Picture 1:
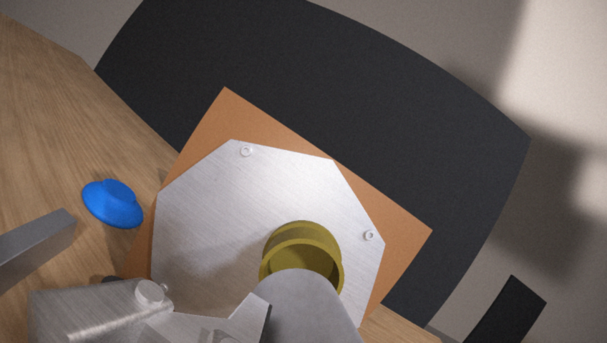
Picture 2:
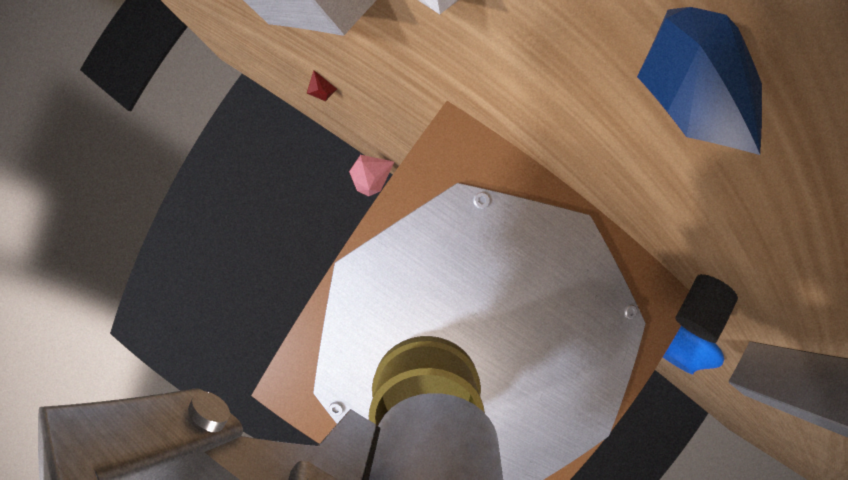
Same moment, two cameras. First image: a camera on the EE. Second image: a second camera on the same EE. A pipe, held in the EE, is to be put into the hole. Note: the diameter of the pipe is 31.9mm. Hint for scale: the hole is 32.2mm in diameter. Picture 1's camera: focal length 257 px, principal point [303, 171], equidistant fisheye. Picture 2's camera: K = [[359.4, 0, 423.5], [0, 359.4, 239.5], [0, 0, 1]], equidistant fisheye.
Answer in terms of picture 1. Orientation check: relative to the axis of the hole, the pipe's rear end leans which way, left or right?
right
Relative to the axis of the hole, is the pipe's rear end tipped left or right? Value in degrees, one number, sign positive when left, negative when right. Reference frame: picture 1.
-7
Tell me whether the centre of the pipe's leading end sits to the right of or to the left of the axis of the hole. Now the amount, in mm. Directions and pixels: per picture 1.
left, 2.2 mm
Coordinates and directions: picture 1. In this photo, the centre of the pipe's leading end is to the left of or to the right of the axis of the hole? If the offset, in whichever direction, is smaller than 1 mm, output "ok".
left
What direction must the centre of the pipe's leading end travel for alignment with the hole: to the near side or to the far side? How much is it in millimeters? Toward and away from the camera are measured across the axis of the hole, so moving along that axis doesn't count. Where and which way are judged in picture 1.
near side, 3.0 mm
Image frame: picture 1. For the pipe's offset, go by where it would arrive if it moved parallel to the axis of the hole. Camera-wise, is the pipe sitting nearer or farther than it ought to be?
farther
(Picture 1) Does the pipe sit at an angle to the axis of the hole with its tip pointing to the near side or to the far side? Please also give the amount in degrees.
near side, 1°
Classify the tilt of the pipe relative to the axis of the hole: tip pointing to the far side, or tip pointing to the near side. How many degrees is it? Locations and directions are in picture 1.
near side, 1°
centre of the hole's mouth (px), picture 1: [301, 279]
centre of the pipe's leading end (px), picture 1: [294, 308]
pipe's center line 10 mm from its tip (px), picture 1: [297, 323]
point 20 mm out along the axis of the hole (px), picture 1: [301, 301]
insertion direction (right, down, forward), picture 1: [0.00, 0.00, 1.00]
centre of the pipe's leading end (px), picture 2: [436, 447]
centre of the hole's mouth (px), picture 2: [426, 421]
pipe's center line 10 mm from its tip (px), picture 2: [432, 468]
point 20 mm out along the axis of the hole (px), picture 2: [427, 456]
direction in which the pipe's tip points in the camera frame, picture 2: [0.12, 0.02, 0.99]
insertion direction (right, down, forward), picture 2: [0.00, 0.00, 1.00]
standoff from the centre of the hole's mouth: 19.8 mm
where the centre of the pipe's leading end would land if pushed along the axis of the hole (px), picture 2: [434, 413]
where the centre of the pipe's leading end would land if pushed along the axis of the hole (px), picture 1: [295, 285]
